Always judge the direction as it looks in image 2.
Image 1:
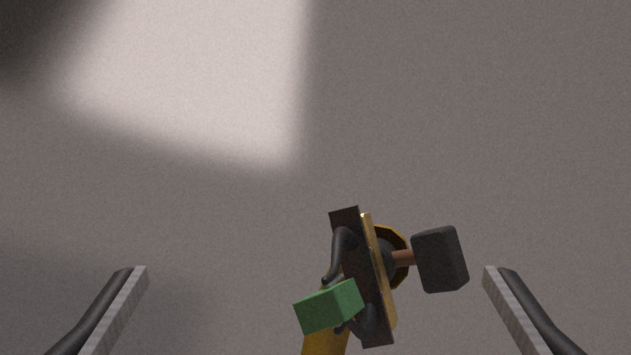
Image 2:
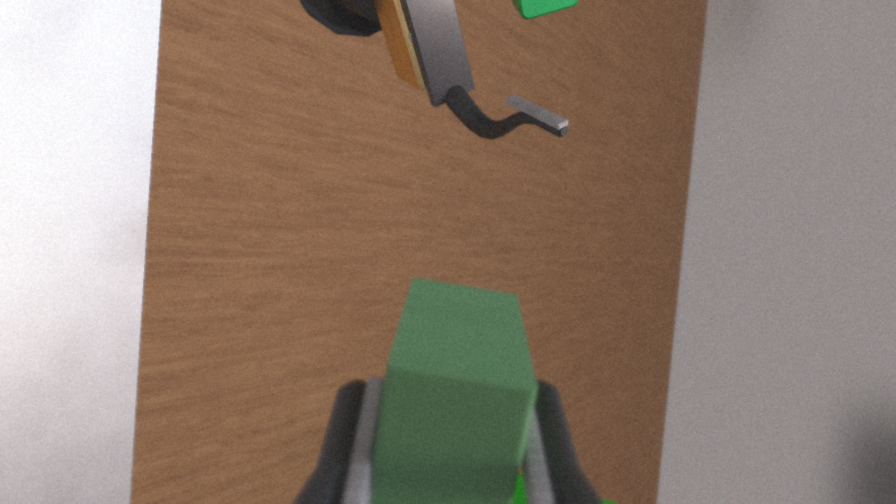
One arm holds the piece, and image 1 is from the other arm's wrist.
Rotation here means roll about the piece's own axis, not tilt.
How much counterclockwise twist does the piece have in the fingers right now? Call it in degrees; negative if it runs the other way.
-9

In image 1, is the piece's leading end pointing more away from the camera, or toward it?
Toward
